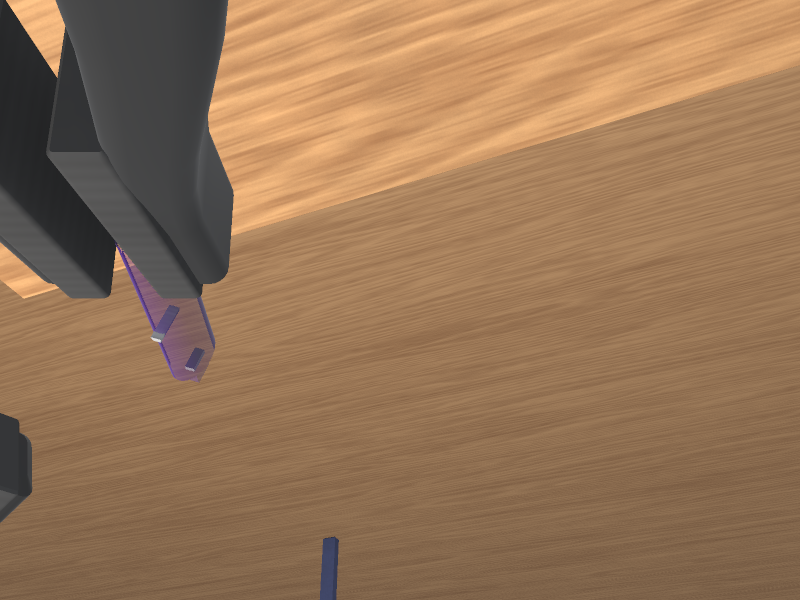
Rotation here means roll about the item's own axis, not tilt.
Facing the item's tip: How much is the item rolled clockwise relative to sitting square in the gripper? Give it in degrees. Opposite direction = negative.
-18
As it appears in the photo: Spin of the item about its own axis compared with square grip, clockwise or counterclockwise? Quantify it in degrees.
18° clockwise
